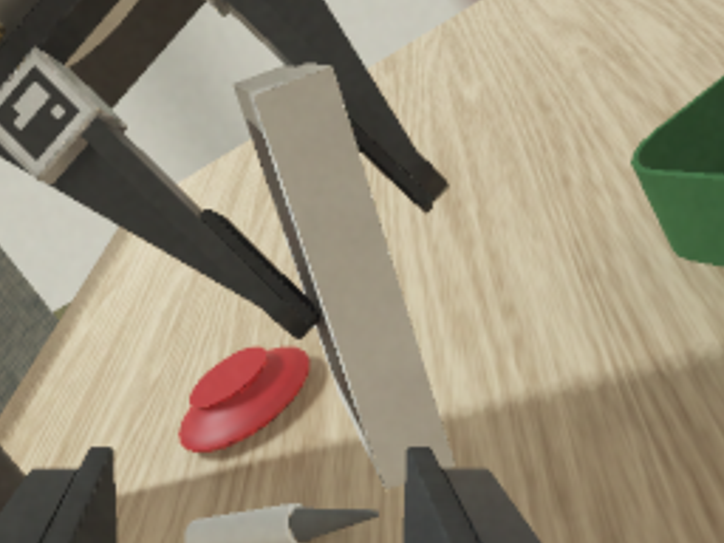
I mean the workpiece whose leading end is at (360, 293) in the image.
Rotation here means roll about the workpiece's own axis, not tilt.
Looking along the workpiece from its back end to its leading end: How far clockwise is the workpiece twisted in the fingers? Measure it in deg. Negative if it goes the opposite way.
-28
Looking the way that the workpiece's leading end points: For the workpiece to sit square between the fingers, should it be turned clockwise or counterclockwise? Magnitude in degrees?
28° clockwise
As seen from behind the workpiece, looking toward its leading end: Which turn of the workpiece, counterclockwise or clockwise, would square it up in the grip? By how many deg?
28° clockwise
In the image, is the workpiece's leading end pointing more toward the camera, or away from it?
toward
